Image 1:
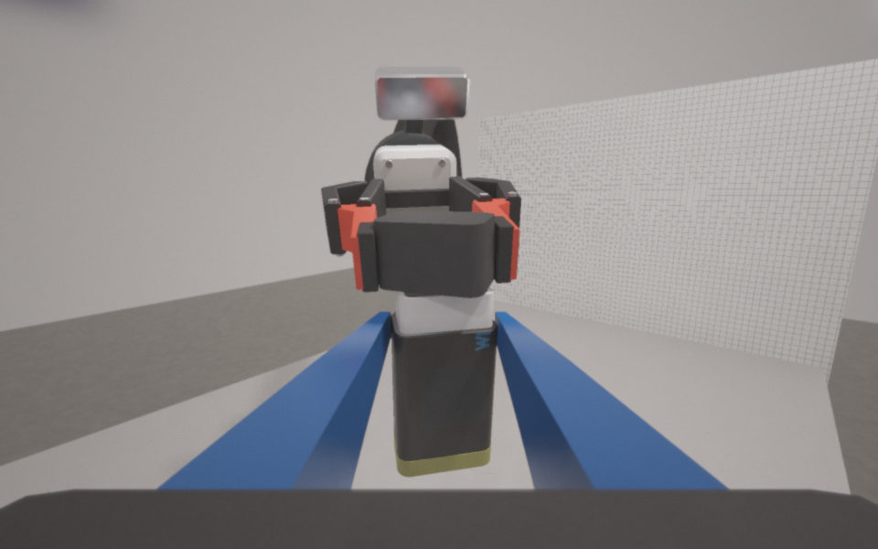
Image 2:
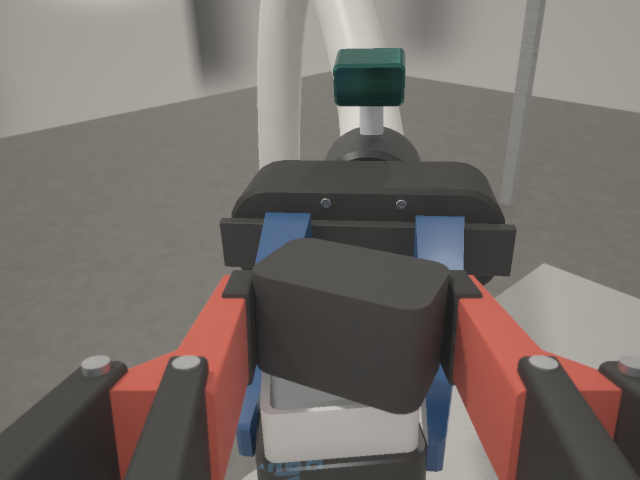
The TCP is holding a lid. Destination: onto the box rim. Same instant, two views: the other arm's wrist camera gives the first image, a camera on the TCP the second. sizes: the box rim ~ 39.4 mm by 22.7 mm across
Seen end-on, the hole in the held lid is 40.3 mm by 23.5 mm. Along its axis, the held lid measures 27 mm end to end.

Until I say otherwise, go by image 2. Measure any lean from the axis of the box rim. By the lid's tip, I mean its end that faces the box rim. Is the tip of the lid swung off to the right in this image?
No.
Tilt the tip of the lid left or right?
Right
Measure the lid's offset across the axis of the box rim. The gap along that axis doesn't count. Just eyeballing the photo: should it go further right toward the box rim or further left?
It should go further left.
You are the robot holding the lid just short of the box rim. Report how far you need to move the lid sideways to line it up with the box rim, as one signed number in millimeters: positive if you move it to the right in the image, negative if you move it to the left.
-3.0 mm
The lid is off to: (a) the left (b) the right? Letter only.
b
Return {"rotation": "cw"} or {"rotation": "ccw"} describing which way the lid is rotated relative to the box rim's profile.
{"rotation": "cw"}
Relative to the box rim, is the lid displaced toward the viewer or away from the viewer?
Away from the viewer
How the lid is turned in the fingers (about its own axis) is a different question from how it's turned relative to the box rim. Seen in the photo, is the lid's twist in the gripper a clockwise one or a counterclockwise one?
It's a clockwise twist.
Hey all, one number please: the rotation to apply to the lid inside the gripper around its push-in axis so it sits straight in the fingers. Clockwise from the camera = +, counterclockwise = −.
-26°
